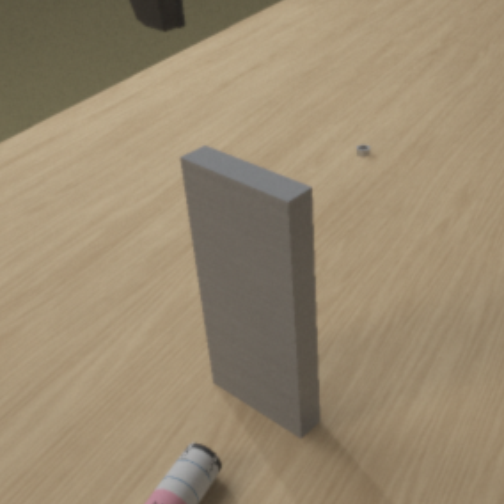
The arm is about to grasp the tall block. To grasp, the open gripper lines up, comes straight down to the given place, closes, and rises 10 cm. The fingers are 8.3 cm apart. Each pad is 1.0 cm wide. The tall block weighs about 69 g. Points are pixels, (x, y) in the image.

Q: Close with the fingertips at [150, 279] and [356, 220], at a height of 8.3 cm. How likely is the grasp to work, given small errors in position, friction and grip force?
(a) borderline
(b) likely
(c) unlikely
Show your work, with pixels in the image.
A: Way in: clear.
The fingers overlap it by 3.2 cm from their tips.
Width at the pads: 1.6 cm
Once gripped, the pads press on it head-on.
Weight: about 69 g
Center of mass: [255, 299], 0.3 cm horizontally from the middle of where it's gripped
The pads can hold that.
Answer: b
